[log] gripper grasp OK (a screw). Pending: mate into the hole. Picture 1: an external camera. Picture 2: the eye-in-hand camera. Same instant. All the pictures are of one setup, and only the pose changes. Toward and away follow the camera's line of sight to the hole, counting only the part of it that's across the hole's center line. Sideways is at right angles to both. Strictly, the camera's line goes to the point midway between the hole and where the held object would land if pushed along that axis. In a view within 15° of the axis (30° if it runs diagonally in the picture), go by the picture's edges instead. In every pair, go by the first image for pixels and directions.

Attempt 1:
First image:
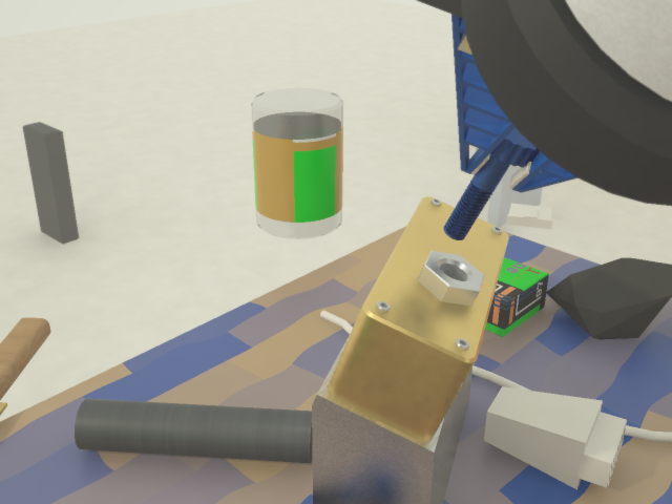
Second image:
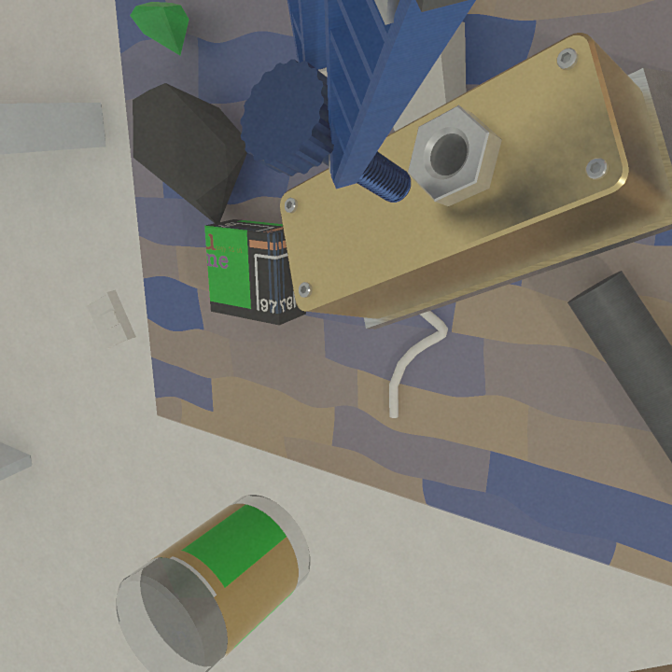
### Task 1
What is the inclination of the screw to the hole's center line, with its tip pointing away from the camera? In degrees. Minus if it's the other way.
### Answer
6

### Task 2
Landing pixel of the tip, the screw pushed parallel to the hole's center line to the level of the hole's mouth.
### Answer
[446, 248]

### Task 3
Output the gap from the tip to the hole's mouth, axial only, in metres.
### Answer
0.0065

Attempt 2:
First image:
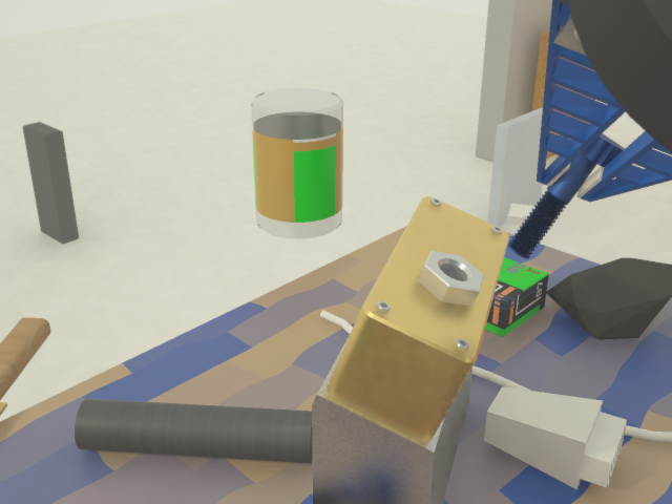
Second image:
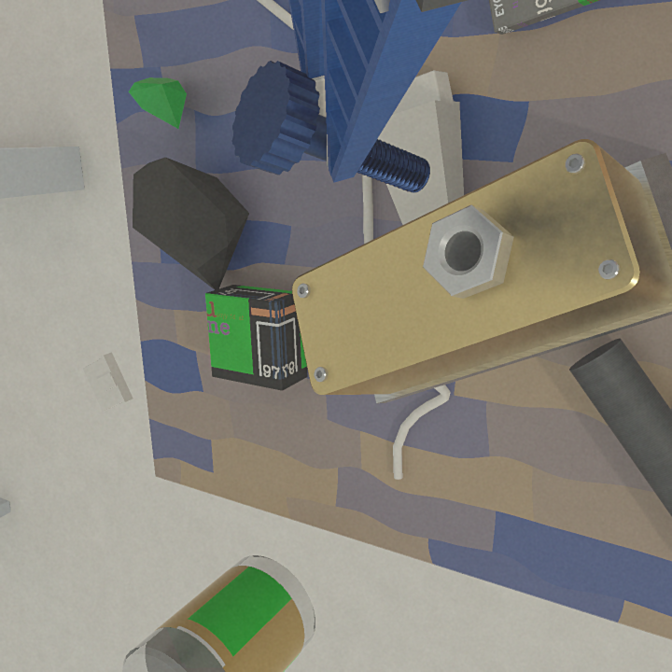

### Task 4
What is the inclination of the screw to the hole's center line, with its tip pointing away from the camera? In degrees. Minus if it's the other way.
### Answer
-12

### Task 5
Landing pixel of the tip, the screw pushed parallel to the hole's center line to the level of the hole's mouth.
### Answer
[495, 292]

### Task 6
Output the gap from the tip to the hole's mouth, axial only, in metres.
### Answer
0.0158
